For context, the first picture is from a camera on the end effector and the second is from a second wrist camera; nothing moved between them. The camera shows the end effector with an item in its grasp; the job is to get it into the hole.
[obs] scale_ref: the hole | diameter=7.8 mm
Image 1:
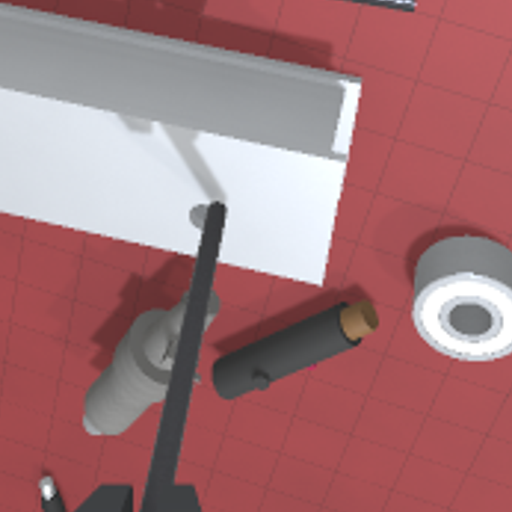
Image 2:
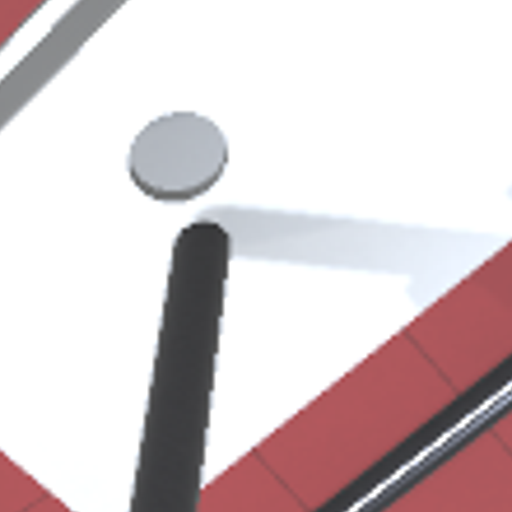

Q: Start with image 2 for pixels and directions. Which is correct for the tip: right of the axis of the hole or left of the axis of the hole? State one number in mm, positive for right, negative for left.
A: +2

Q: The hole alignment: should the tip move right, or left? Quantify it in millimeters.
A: left, 2 mm

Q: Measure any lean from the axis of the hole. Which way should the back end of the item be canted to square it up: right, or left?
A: It should be canted right.

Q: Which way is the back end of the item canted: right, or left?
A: It's canted left.

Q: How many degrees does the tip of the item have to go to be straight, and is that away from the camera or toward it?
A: 6°, away from the camera

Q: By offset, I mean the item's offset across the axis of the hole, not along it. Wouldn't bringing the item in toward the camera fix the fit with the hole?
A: Yes

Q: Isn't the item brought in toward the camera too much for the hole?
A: No
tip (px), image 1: (217, 209)
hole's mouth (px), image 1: (205, 218)
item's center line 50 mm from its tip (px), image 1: (175, 410)
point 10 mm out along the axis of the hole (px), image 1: (192, 249)
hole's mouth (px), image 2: (177, 157)
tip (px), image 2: (202, 246)
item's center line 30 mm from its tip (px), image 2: (173, 441)
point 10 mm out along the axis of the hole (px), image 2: (177, 201)
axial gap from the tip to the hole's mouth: 3 mm
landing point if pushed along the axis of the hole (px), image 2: (201, 232)
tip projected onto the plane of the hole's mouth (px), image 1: (220, 200)
